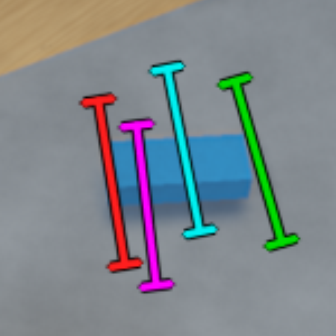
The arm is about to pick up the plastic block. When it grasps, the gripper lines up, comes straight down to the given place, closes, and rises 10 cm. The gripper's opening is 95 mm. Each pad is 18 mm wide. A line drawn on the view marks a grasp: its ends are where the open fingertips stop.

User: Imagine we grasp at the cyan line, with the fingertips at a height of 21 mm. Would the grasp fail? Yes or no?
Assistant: Yes
